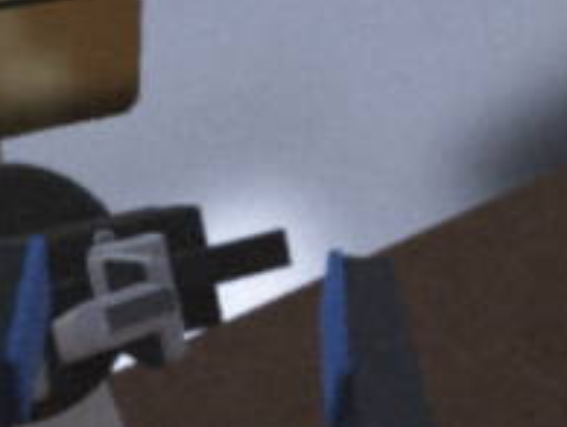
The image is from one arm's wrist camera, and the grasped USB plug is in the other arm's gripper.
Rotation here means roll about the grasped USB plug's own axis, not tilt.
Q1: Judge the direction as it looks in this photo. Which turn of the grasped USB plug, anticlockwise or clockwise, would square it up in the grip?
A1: clockwise
